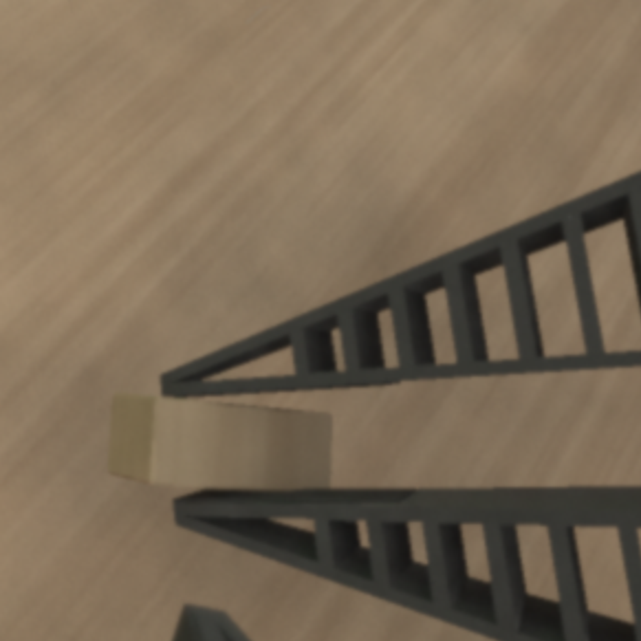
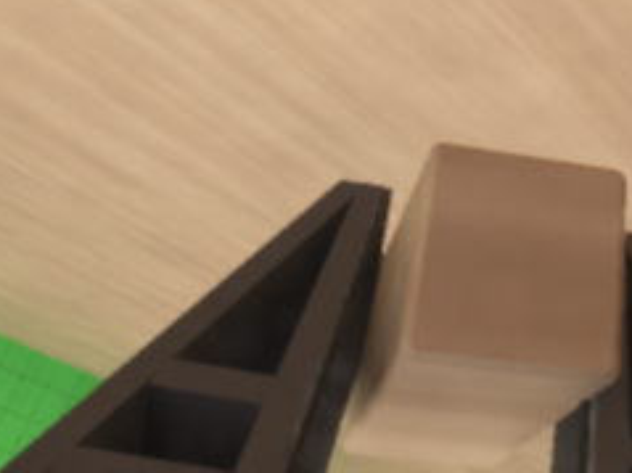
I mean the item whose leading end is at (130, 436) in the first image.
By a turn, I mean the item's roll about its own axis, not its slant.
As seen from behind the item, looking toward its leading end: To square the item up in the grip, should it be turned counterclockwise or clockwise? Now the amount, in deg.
4.9 degrees clockwise
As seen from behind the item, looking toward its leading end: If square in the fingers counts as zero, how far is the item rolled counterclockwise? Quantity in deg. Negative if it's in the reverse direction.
+4.9
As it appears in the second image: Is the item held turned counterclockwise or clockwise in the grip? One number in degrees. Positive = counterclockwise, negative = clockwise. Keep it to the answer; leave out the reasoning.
+4.9
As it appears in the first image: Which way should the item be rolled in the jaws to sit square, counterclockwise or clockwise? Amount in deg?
4.9 degrees counterclockwise
